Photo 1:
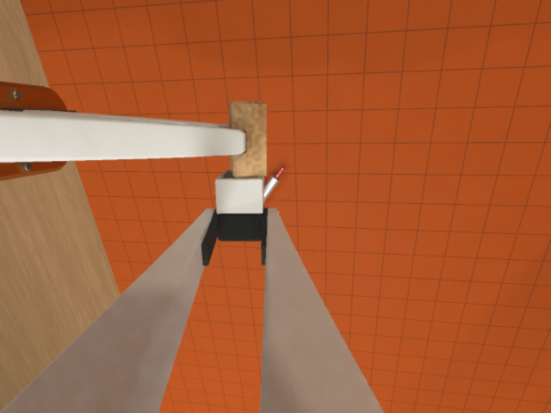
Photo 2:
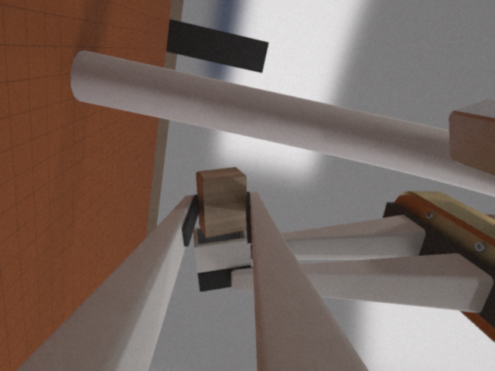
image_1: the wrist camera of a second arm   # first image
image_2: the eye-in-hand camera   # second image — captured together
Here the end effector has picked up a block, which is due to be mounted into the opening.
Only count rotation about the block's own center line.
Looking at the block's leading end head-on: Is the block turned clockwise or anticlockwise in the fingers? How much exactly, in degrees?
21° clockwise
